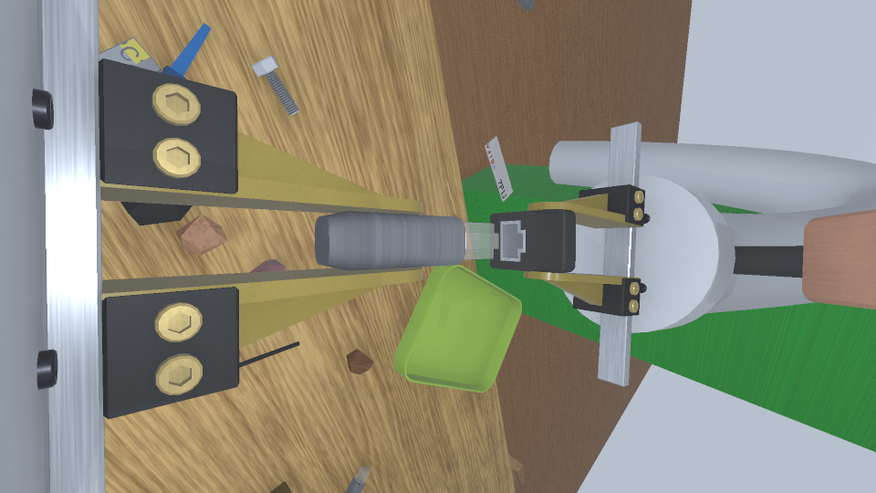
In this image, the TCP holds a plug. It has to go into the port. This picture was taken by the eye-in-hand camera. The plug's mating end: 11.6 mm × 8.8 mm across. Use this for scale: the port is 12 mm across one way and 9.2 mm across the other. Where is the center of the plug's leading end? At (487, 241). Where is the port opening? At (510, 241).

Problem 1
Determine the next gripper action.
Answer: It's lined up and straight, so push it straight in.
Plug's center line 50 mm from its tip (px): (347, 240)
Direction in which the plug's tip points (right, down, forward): [0.79, -0.01, 0.61]
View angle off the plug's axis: 45 degrees
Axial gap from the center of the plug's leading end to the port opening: 11.5 mm
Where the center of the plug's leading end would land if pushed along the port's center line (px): (510, 241)
